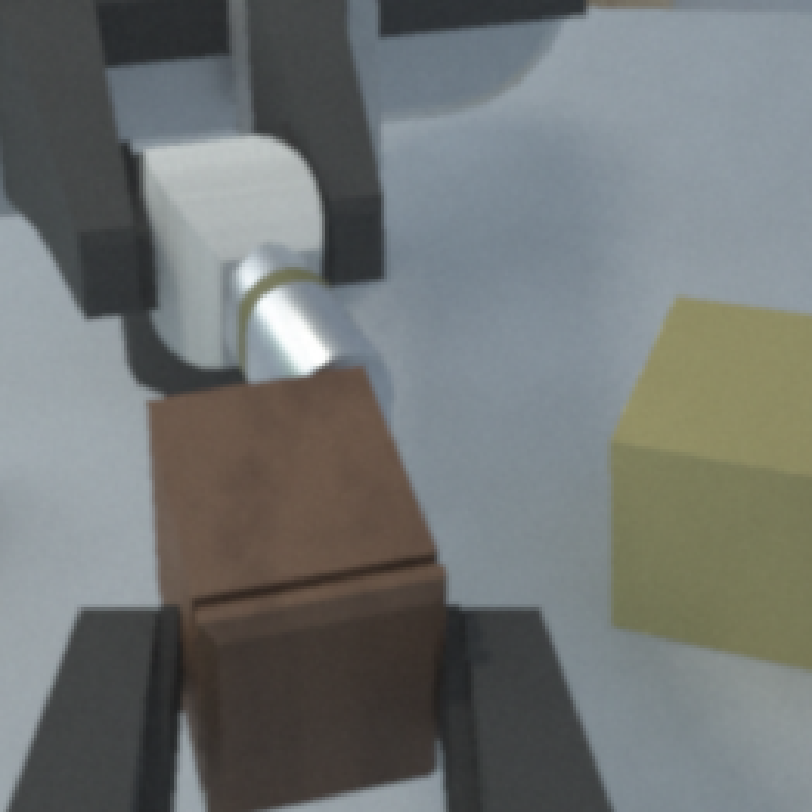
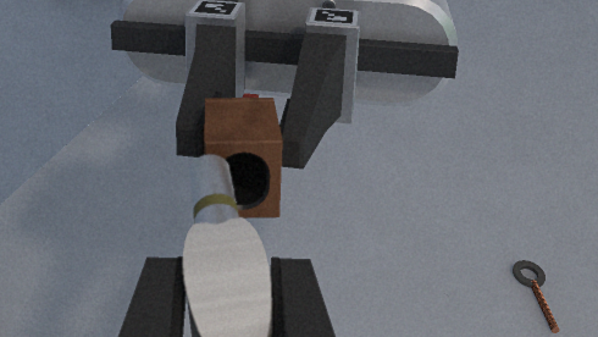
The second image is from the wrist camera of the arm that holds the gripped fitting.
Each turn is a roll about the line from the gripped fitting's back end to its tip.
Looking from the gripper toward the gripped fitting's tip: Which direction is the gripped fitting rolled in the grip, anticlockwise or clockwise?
Anticlockwise
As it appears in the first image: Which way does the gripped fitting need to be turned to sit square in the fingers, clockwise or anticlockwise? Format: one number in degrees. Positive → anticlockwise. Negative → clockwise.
4
